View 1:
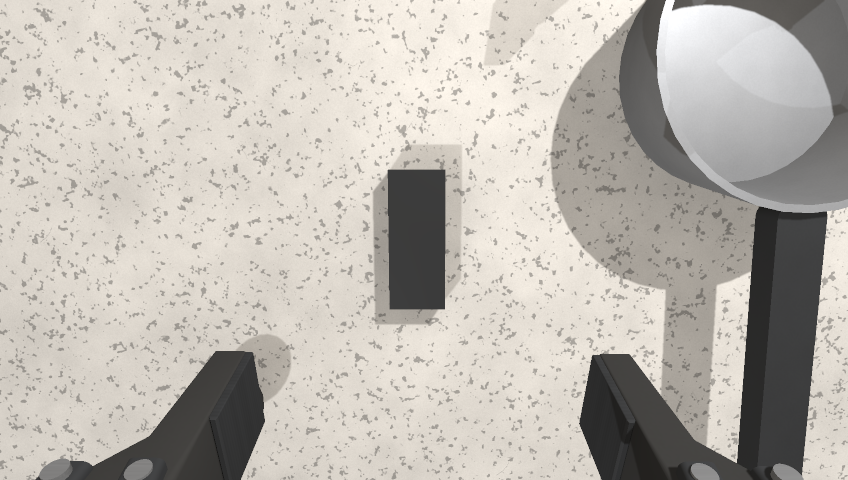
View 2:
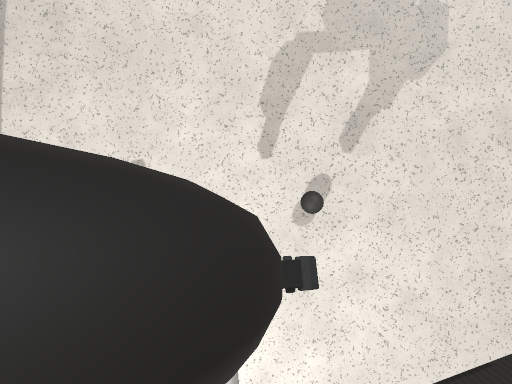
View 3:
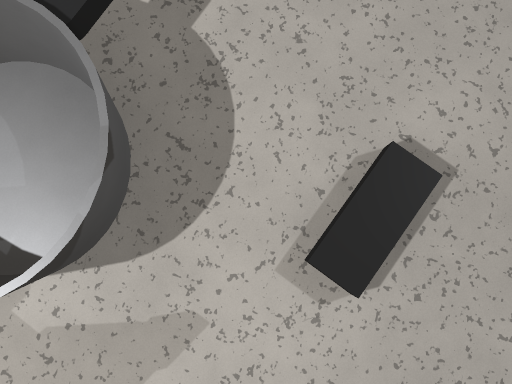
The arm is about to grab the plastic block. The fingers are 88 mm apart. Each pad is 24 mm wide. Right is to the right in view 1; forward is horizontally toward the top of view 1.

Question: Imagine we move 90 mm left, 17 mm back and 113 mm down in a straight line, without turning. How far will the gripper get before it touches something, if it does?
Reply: All the way
